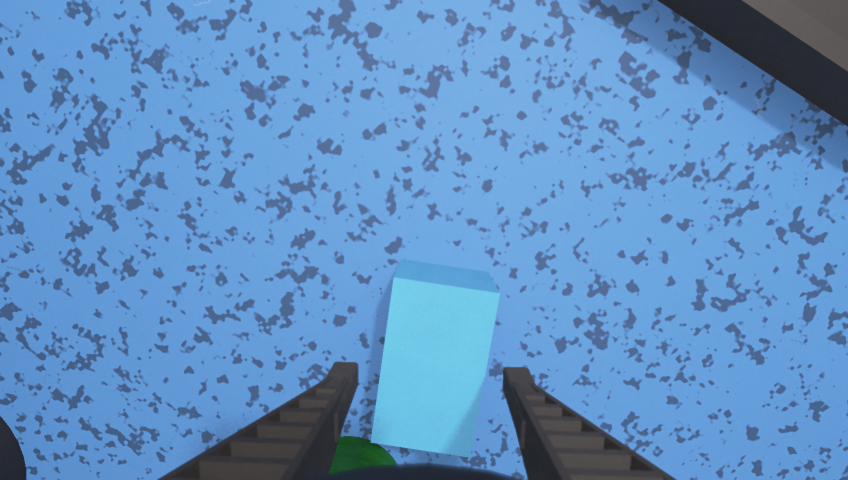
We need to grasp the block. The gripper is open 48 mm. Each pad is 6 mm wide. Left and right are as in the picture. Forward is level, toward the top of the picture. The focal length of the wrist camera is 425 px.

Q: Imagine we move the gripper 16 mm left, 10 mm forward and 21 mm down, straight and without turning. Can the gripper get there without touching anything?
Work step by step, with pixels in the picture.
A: Path of the gripper's tip: (430, 376) to (389, 323)
Height above the table: 47 mm to 26 mm
After 19 mm, a finger hits the block at (469, 351).
Answer: No.

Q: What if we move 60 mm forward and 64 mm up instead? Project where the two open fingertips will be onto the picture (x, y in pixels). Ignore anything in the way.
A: (281, 215) and (574, 222)
